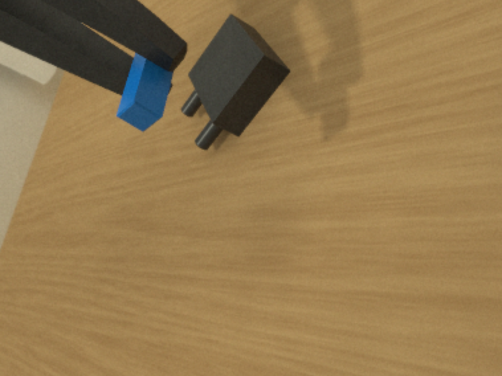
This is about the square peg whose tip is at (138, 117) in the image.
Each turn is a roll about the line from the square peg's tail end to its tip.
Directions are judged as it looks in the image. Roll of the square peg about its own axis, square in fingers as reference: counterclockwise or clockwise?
clockwise

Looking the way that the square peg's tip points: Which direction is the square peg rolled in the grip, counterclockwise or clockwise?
counterclockwise

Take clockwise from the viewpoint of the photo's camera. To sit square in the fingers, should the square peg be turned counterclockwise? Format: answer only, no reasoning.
yes
